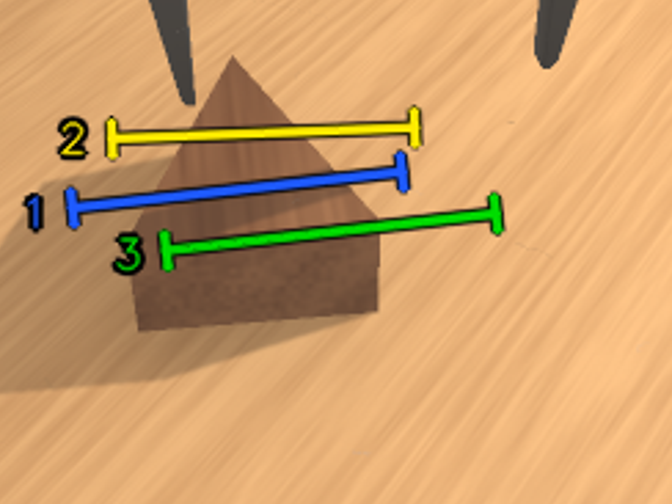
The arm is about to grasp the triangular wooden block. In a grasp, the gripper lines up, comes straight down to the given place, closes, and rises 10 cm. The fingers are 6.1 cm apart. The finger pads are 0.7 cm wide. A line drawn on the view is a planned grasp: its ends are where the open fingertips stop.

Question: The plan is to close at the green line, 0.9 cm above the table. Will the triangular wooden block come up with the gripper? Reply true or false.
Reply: false
